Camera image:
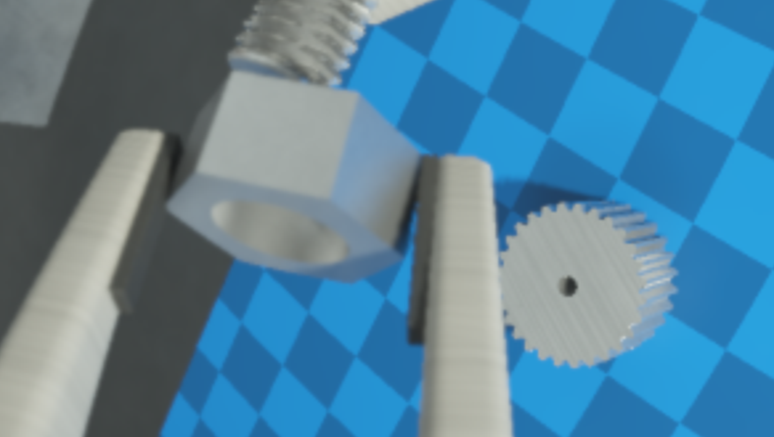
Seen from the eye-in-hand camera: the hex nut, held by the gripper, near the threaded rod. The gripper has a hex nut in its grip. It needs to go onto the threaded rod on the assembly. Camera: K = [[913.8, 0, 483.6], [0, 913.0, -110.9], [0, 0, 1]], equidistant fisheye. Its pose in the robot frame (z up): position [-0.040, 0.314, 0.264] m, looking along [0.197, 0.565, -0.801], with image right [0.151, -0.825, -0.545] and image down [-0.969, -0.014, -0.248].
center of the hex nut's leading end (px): (309,136)
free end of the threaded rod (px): (275,85)
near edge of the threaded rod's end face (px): (280,73)
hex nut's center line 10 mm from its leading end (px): (287,207)
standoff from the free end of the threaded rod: 6.7 mm
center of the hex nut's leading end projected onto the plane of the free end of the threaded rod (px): (331,89)
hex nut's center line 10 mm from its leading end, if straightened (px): (274,207)
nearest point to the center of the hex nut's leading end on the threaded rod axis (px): (254,128)
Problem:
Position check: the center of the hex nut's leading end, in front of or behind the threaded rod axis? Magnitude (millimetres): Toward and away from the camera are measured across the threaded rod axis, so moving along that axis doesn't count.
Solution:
11.8 mm in front
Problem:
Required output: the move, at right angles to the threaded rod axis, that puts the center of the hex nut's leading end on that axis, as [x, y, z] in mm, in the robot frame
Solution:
[-1.4, 13.2, -3.0]
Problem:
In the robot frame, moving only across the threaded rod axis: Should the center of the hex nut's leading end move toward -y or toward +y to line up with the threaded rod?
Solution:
+y
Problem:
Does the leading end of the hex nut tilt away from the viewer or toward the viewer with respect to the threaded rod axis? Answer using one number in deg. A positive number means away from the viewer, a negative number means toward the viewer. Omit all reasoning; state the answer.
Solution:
15.6
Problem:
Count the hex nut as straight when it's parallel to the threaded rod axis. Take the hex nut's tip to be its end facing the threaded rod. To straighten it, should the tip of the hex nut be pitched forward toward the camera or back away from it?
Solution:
The tip should be pitched forward toward the camera.
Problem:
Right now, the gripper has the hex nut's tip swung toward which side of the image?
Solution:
Left
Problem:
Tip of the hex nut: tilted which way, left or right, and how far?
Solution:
7.5° to the left
